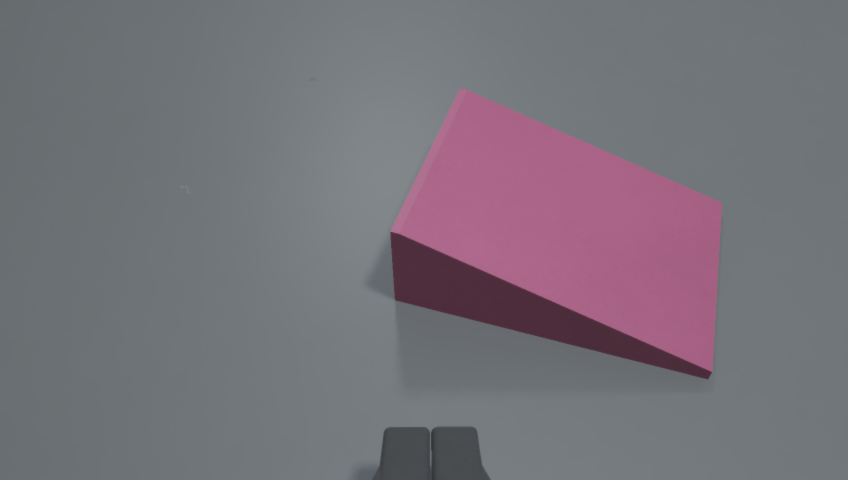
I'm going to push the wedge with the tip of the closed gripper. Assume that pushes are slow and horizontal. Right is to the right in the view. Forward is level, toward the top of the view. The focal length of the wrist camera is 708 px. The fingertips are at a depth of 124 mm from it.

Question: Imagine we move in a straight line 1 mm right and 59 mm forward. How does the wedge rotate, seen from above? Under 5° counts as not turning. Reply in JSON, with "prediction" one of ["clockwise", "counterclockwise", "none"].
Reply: {"prediction": "clockwise"}

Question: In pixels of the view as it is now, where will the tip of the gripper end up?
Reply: (431, 232)

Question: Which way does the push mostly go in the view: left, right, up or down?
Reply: up
